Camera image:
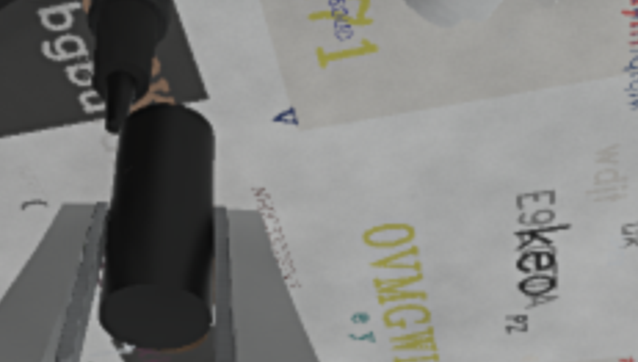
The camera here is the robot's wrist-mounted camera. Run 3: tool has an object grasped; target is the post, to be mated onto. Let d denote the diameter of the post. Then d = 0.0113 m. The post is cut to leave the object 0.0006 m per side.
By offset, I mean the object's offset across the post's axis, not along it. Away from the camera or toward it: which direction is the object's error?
Toward the camera.
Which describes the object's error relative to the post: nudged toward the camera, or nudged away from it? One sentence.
It's nudged toward the camera.
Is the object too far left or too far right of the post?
right
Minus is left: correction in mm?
-8 mm
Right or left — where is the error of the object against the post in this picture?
Right
